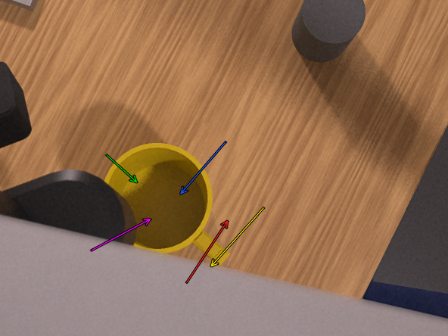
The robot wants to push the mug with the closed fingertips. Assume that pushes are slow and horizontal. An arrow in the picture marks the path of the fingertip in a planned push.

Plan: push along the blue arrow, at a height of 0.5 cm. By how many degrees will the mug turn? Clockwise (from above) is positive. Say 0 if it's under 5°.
0
